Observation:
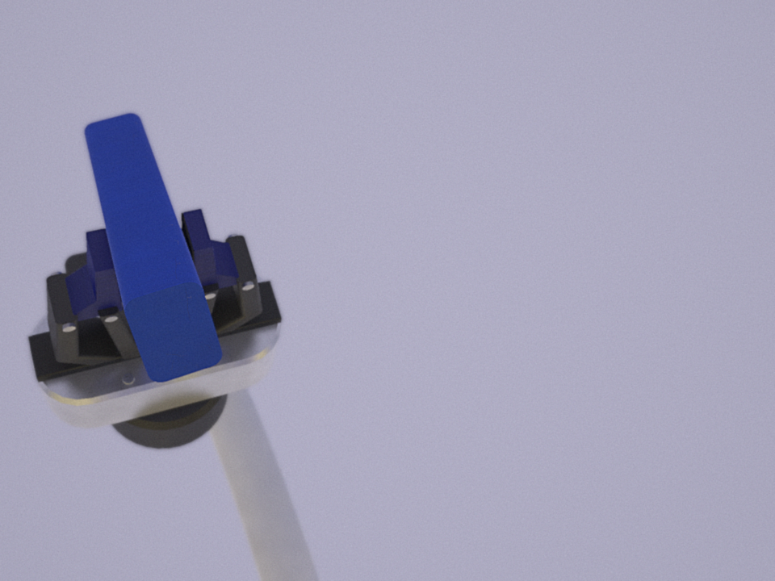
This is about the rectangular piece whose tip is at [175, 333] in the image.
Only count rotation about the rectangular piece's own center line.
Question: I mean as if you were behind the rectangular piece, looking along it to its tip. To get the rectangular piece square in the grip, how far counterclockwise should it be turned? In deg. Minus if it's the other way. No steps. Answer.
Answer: 6
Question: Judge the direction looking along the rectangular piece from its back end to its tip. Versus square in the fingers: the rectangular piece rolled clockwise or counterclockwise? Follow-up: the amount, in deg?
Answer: 6 degrees clockwise
